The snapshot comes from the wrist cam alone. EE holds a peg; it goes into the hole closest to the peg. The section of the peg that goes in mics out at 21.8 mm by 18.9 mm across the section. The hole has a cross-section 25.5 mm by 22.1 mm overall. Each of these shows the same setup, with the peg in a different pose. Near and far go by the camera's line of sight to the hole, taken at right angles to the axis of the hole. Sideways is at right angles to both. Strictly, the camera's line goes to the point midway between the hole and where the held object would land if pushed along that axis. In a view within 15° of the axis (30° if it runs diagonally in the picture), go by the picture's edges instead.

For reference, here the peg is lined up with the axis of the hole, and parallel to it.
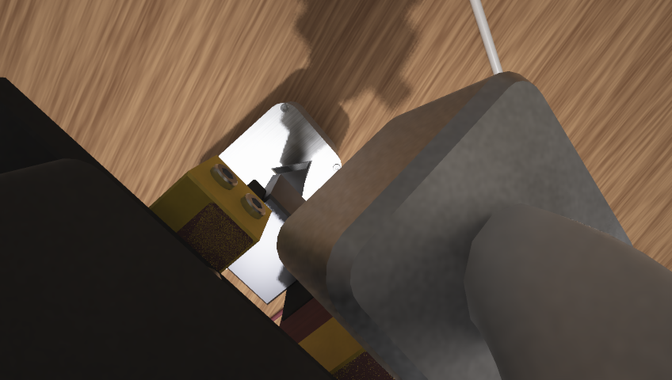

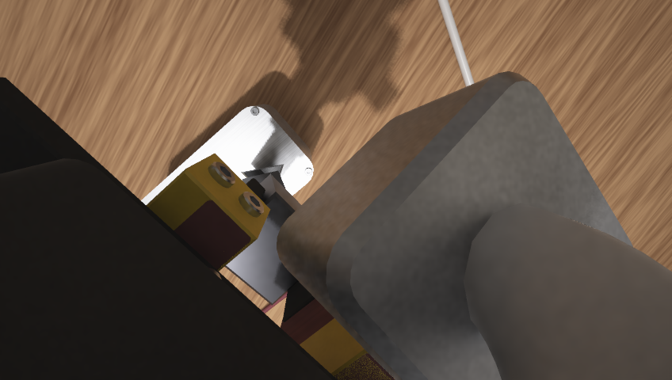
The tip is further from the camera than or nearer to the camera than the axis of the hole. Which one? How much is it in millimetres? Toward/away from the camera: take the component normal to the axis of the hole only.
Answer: Nearer, 0.6 mm
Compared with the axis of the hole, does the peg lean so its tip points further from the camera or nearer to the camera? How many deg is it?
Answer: Further, 4 degrees
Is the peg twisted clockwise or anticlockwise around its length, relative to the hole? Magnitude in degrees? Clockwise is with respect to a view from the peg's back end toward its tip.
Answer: Anticlockwise, 1 degree
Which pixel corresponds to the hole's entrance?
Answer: (265, 180)

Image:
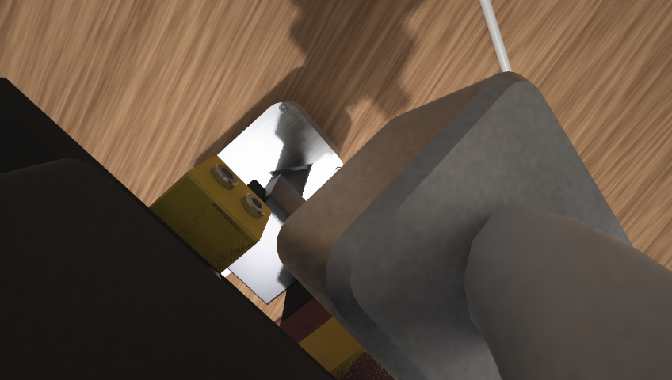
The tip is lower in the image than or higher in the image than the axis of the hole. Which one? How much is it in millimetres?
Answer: Lower, 0.6 mm
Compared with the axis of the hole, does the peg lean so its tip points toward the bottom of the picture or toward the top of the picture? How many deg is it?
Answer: 0 degrees
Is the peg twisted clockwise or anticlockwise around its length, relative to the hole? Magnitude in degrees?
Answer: 0 degrees
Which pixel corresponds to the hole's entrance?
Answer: (293, 180)

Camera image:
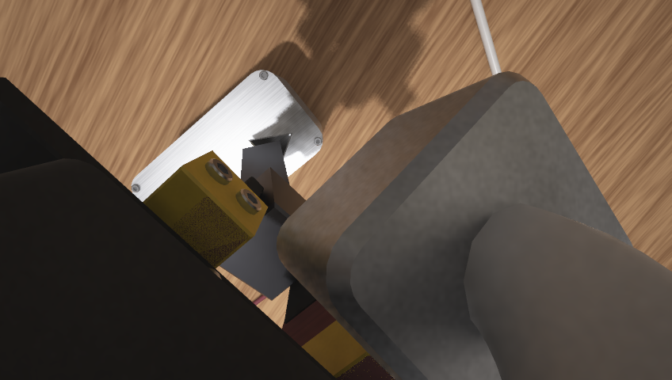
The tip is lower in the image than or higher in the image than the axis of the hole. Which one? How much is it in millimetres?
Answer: Lower, 1.1 mm
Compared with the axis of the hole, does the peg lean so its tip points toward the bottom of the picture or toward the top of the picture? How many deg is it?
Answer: Up, 11 degrees
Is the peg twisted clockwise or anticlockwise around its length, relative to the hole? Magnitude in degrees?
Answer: Anticlockwise, 2 degrees
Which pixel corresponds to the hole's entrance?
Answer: (272, 149)

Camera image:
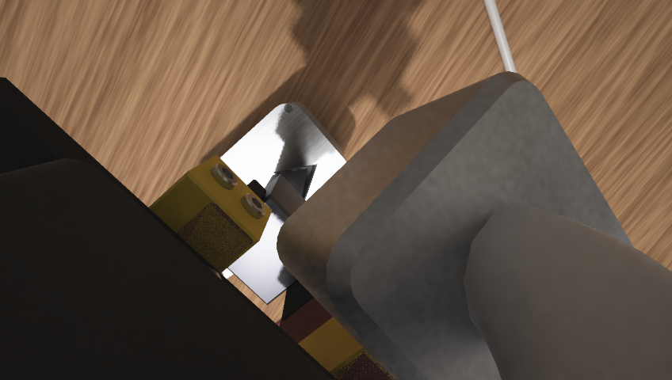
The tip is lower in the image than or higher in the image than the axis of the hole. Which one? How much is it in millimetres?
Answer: Lower, 0.1 mm
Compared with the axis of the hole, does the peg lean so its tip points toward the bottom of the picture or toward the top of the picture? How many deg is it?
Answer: 0 degrees
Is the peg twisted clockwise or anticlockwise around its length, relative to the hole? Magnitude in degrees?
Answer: 0 degrees
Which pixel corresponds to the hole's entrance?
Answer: (298, 180)

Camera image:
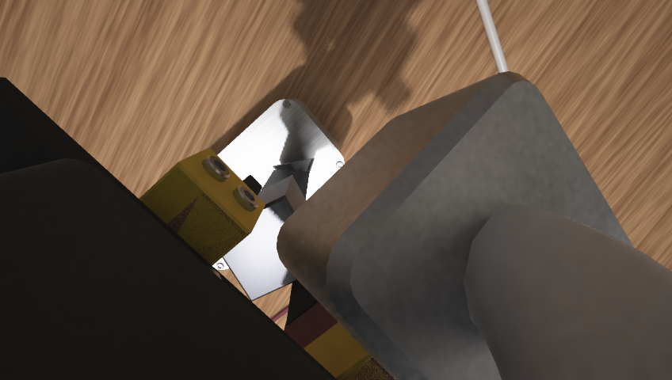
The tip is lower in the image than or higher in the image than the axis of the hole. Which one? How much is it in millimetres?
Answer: Lower, 1.8 mm
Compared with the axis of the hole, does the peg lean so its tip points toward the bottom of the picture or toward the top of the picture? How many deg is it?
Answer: 0 degrees
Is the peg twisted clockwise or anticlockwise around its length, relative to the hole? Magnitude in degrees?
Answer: Clockwise, 14 degrees
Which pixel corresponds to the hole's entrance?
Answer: (296, 173)
